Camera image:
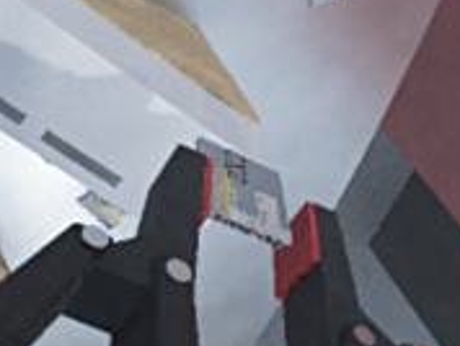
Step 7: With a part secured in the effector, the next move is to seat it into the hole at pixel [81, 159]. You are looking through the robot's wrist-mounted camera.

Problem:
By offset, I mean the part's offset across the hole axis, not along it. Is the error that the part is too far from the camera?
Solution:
No

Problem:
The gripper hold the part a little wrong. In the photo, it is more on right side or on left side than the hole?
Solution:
Right side

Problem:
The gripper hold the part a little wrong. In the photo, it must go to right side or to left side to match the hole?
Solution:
Left side

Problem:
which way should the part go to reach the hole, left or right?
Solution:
left

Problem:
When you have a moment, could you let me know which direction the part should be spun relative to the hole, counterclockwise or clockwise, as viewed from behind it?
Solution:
Clockwise

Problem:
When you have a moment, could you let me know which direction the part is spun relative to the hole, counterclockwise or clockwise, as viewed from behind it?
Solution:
Counterclockwise
